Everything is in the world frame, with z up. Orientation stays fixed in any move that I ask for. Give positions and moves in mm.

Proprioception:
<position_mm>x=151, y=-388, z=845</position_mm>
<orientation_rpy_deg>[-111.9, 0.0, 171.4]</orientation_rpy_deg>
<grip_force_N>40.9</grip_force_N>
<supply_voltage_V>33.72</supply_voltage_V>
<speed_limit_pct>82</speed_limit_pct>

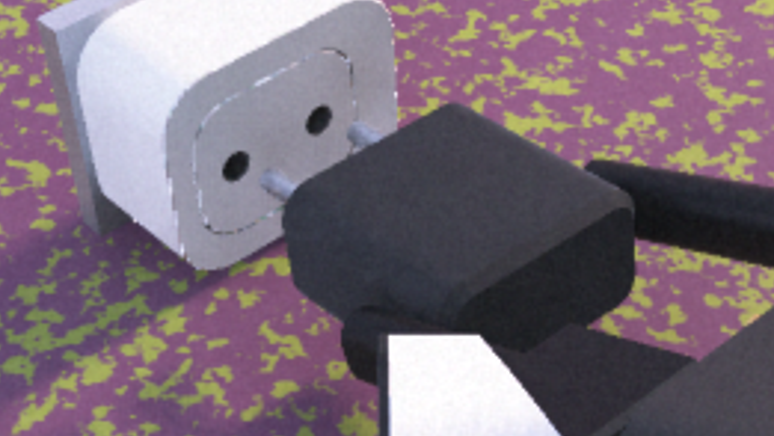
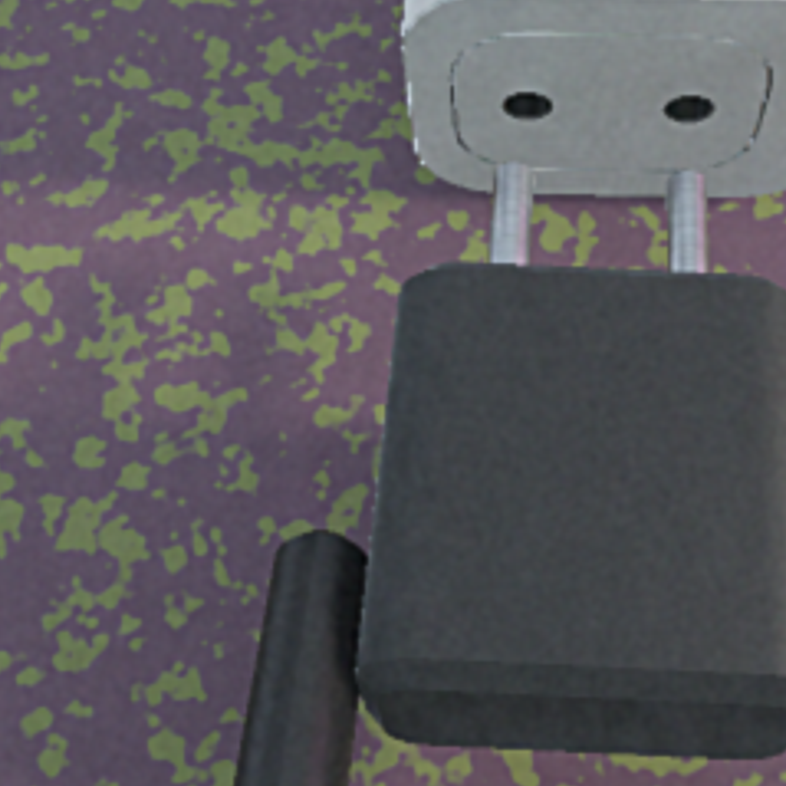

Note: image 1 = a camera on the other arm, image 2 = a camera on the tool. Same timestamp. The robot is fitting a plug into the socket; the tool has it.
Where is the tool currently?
x=151, y=-388, z=845

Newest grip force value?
40.9 N
